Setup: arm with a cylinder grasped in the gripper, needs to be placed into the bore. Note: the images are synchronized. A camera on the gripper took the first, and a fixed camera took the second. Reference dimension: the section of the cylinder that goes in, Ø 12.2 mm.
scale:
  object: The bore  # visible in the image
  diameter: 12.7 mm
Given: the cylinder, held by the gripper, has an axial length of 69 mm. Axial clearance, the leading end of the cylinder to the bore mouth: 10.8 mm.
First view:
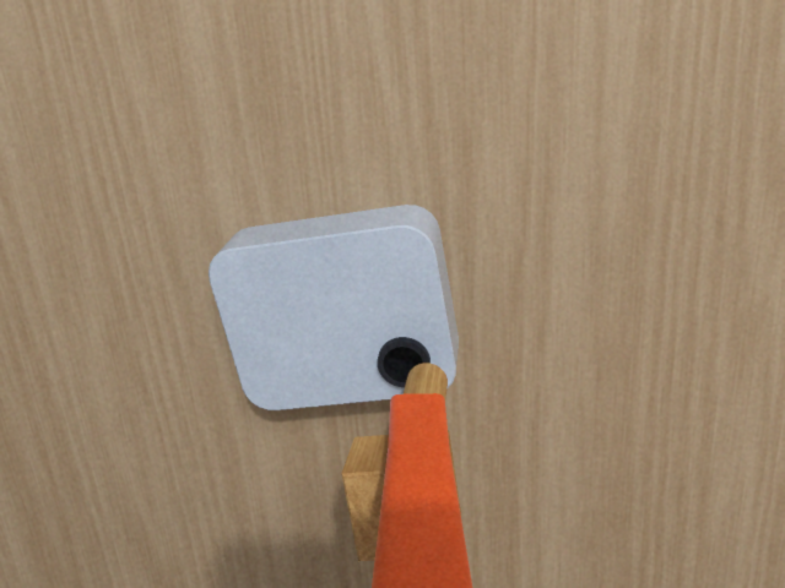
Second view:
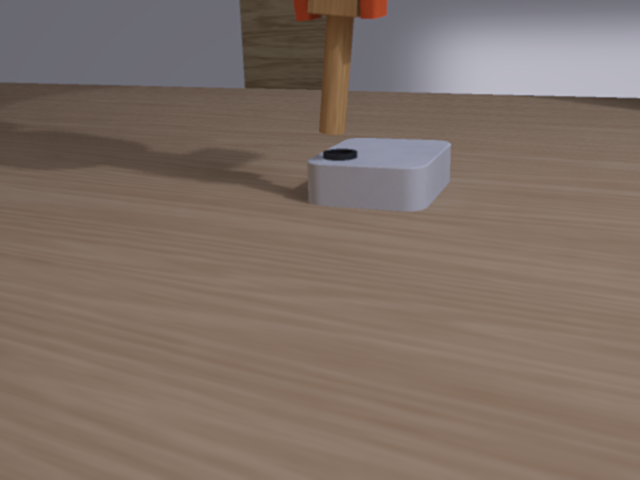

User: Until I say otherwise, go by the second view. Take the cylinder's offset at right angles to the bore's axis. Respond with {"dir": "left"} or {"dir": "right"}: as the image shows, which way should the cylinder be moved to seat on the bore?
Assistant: {"dir": "right"}
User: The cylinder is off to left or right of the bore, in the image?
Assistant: Left
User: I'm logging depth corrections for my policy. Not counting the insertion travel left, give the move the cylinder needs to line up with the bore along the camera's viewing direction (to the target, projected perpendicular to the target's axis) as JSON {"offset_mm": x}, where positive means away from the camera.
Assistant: {"offset_mm": 7.7}
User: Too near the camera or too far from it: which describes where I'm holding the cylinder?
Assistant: Too near the camera.
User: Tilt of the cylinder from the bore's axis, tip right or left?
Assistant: Left
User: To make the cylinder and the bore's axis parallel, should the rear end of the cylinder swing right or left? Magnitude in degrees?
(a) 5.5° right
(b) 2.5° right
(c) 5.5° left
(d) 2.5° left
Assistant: c
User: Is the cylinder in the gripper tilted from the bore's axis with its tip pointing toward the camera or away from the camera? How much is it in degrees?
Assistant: Away, 3.1°
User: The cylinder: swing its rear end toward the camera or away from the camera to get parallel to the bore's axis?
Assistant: Away
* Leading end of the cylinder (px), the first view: (427,381)
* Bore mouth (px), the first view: (403,364)
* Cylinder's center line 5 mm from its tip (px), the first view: (425,389)
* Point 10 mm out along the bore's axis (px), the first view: (399,381)
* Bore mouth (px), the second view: (340,151)
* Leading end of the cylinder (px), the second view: (332,132)
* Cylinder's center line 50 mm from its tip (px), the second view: (340,19)
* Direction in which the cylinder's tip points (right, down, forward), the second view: [-0.06, 0.93, 0.36]
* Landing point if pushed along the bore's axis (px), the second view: (332,155)
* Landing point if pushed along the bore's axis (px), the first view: (430,364)
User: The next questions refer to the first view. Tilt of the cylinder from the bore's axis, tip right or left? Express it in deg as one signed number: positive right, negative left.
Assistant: +1.1
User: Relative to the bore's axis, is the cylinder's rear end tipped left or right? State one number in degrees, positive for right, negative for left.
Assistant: -1.1
